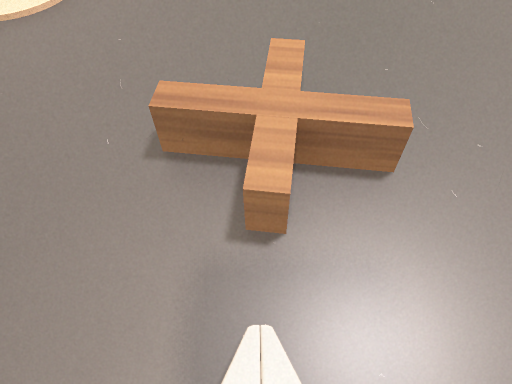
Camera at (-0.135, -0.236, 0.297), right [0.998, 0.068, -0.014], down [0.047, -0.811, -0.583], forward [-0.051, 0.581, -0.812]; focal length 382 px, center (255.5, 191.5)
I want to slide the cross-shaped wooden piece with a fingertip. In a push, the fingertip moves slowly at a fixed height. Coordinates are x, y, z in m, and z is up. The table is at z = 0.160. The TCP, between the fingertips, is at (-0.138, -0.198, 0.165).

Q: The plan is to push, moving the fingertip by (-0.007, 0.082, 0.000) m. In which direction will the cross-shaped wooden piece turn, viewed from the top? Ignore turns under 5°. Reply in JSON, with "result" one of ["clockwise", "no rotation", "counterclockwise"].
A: {"result": "clockwise"}
